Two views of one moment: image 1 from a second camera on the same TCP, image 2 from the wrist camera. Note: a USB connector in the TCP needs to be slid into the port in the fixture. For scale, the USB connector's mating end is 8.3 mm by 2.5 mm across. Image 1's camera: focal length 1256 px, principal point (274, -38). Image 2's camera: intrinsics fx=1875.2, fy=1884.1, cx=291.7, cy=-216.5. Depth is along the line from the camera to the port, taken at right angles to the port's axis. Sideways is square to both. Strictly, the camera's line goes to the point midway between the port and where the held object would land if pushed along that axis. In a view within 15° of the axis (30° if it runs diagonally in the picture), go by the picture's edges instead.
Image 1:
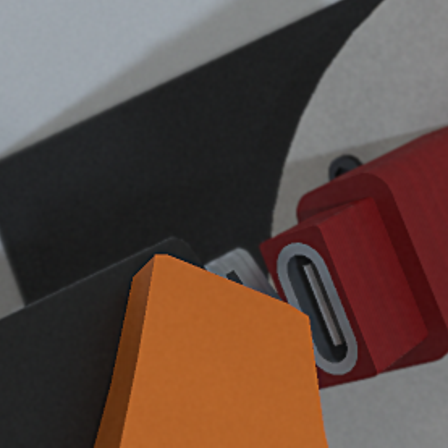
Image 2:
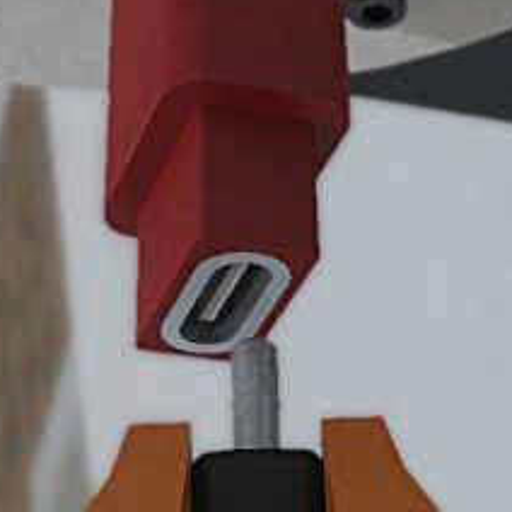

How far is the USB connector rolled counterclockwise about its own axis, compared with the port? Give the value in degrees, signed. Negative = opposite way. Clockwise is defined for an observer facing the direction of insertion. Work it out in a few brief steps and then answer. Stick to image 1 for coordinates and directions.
Across its tip, its midline runs from (235, 250) to (295, 335)
Matched to the port, that would run from (245, 243) to (284, 341)
So it's rolled about 19° counterclockwise
Final answer: 19
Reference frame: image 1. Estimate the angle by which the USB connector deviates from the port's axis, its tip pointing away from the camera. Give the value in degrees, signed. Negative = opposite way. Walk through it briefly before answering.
If it were straight, the USB connector would be seen about 43° from end-on
It's seen about 43° from end-on
Its tail end leans 43 - 43 = 0°
Final answer: 0
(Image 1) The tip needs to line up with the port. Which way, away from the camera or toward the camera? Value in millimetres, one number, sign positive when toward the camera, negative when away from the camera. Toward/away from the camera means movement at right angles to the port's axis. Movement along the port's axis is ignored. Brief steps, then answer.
Image 1: tip at (264, 292), port at (316, 308)
Image 2: tip at (255, 372), port at (224, 303)
Let g be the gap along the axis, d the offset away from image 1's camera, and s the offset downward in image 1
s ≈ -3.1 mm
In image 1 it looks 2.9 mm out along the axis: 0.66 g + 0.75 d + 0.02 s = 2.9
In image 2 it looks 1.6 mm across the axis (right is positive): 0.99 d + 0.12 s = 1.6
Solving: g = 2.2 mm, d = 2.0 mm
Final answer: 2.0
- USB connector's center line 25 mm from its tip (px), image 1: (30, 428)
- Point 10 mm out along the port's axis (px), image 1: (239, 357)
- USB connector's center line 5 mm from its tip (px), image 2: (257, 464)
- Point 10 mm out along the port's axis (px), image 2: (226, 490)
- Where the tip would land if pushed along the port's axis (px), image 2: (254, 334)
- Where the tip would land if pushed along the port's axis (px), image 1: (281, 283)
